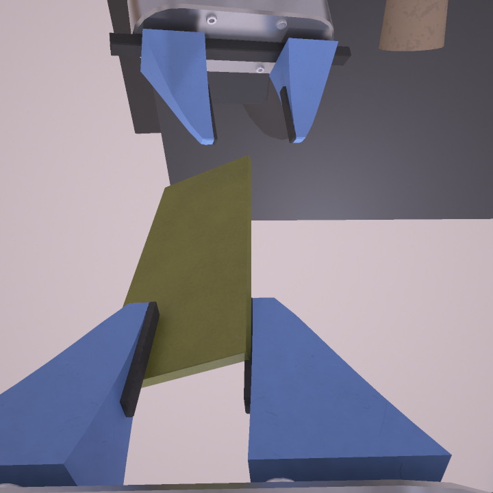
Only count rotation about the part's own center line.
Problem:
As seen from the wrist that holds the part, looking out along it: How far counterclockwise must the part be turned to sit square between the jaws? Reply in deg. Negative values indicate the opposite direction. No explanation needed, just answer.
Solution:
-19
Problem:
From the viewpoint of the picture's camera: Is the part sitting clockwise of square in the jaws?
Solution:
no
